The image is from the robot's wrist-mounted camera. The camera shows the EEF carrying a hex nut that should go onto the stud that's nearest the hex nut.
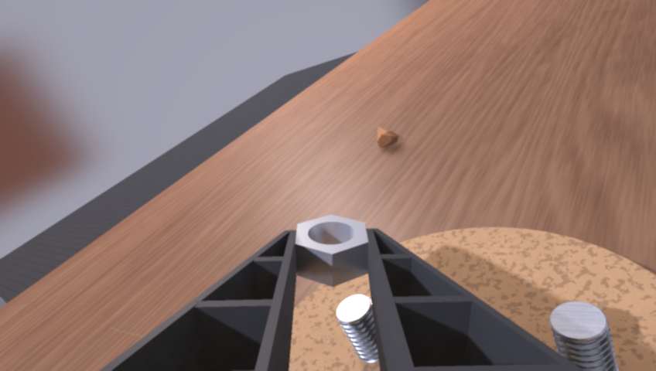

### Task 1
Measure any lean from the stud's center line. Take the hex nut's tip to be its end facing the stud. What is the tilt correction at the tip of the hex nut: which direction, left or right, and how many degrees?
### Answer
Right, 22°
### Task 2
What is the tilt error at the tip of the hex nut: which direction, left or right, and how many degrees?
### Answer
Left, 22°
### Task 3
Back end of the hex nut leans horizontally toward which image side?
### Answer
Right
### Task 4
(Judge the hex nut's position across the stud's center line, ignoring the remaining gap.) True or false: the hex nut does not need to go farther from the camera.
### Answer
False
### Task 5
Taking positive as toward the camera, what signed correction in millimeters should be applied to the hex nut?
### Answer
-2.9 mm
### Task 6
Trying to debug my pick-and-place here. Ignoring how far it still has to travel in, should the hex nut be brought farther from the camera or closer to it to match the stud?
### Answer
Farther
